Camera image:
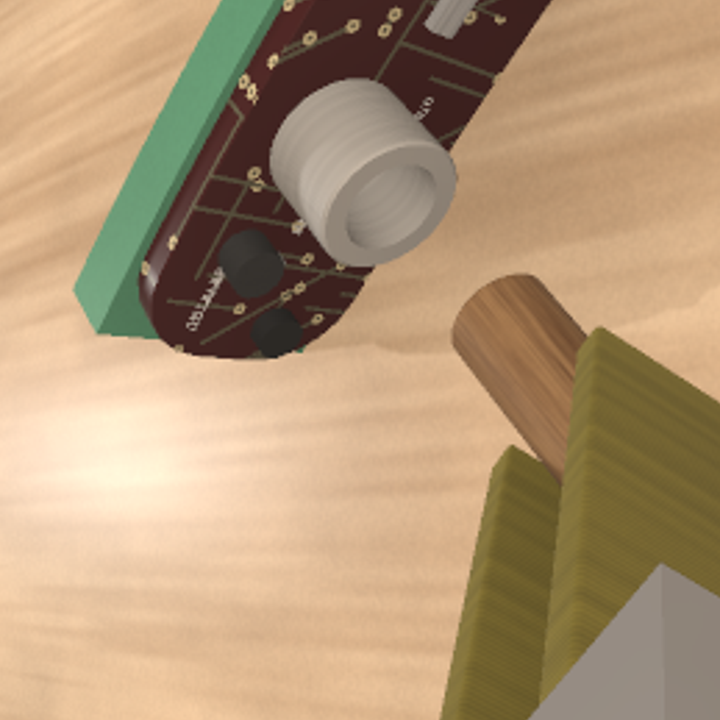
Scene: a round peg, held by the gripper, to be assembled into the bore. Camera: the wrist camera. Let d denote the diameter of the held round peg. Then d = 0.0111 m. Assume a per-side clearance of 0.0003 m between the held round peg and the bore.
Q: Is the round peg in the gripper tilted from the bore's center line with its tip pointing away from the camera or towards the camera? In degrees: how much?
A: 2 deg away
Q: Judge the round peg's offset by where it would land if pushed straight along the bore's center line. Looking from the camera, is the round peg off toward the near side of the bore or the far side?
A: Near side
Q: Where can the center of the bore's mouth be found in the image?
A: [391, 207]
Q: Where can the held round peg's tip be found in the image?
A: [496, 313]
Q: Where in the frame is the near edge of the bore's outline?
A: [369, 181]
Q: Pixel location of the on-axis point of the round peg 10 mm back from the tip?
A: [549, 378]
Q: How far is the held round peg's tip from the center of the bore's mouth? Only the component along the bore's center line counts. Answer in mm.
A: 22.6 mm
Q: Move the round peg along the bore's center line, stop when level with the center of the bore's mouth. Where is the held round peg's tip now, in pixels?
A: [387, 186]
